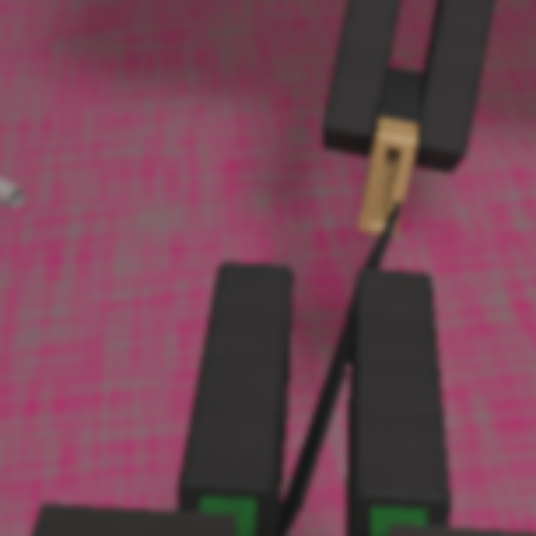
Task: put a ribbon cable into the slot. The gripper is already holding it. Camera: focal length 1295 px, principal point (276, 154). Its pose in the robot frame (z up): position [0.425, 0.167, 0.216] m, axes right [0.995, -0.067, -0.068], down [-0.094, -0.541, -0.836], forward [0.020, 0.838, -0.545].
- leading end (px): (380, 237)
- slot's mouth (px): (386, 187)
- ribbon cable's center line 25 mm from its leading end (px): (340, 358)
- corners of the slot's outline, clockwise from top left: (387, 147), (401, 150), (385, 226), (371, 223)
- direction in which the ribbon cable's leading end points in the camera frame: [0.23, -0.42, 0.88]
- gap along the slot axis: 23 mm
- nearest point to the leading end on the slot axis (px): (372, 281)
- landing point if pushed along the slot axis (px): (393, 147)

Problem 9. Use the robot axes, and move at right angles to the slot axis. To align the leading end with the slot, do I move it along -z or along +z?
-z

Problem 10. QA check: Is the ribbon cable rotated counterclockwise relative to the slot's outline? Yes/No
No

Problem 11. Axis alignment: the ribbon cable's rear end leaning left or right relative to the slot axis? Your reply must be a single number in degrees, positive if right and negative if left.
-5

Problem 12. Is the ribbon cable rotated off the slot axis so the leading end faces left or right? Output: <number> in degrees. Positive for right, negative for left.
5

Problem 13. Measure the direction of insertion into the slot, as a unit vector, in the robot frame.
[0.20, 0.97, -0.11]

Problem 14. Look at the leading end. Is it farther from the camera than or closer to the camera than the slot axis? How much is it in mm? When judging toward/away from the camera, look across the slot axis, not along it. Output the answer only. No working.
6 mm closer

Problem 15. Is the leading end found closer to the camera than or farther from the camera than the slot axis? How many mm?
6 mm closer

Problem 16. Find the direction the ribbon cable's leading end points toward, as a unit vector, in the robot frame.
[0.29, 0.95, -0.14]

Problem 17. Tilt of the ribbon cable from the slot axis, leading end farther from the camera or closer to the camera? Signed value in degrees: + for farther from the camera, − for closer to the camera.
1

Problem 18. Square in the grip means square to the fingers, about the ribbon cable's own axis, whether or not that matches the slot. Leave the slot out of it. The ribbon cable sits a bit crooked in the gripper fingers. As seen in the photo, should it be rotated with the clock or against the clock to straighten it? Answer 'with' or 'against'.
against

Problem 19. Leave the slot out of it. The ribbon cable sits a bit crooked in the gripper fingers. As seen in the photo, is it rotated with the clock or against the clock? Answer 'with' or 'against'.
with
